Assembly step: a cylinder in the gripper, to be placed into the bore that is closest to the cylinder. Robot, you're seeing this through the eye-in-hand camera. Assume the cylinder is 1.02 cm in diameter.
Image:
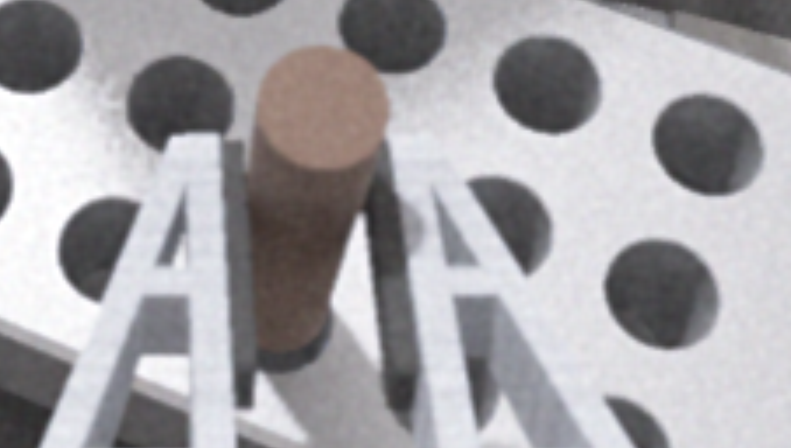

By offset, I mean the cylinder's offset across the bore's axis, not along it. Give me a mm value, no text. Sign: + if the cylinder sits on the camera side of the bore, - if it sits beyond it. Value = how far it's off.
-0.7
